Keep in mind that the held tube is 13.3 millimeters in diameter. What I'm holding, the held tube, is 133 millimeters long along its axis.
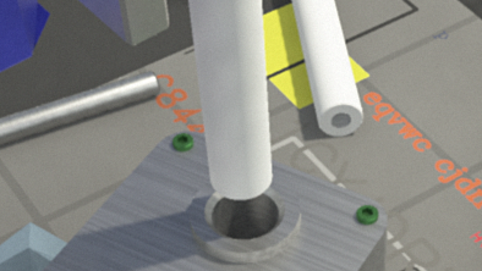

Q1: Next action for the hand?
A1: It's lined up and straight, so push it straight in.
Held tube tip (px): [241, 176]
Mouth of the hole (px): [244, 210]
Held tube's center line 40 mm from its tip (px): [228, 31]
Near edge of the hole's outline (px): [247, 235]
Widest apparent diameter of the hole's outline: 68 px
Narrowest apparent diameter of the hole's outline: 50 px
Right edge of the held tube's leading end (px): [271, 174]
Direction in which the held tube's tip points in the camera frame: [-0.02, 0.60, 0.80]
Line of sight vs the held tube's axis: 43.1°
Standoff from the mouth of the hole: 10.7 mm
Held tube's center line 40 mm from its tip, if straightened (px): [225, 28]
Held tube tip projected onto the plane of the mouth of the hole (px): [244, 210]
